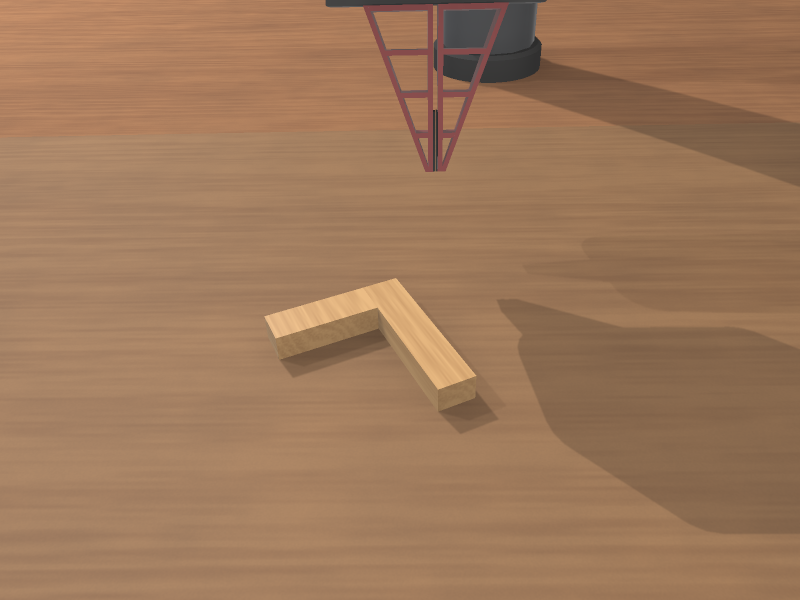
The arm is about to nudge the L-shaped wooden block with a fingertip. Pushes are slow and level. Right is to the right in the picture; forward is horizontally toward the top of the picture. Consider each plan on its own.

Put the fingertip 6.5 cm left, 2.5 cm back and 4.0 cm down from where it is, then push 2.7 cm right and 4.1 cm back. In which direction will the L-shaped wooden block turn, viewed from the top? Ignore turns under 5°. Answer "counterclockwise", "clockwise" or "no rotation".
counterclockwise

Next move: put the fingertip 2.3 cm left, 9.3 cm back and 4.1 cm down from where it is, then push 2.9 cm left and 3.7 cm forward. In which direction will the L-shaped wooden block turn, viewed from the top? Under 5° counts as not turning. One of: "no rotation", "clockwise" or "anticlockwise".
clockwise

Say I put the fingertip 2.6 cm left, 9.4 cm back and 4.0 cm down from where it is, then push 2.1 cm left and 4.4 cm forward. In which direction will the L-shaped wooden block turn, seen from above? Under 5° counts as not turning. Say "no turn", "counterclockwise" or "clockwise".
clockwise

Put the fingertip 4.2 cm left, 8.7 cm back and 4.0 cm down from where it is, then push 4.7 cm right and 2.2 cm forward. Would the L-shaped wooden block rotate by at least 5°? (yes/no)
yes

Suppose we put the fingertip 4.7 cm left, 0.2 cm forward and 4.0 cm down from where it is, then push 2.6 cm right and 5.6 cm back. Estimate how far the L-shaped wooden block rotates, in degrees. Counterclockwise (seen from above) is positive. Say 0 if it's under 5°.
-20
